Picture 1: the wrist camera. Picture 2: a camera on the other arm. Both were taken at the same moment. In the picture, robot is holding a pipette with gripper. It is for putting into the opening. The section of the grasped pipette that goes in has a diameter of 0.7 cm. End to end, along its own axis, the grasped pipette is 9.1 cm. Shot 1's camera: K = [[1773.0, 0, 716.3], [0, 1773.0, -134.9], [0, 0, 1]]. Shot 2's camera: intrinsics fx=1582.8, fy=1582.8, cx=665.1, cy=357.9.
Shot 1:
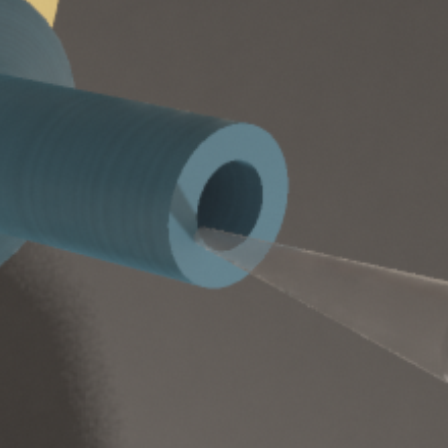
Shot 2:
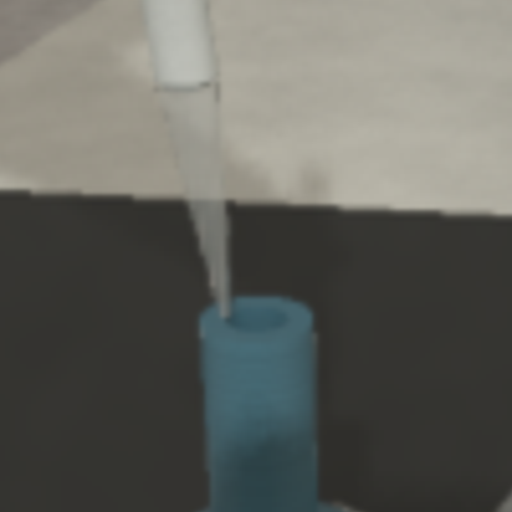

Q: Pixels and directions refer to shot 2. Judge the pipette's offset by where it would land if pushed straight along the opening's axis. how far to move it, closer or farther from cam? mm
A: closer, 1 mm
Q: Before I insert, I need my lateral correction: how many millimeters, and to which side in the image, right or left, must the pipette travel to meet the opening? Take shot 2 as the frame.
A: 4 mm, right
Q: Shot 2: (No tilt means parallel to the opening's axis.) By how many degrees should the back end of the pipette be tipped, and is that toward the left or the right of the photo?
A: 6°, toward the right.
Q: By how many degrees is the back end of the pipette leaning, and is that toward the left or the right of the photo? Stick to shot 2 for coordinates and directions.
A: 6°, toward the left.
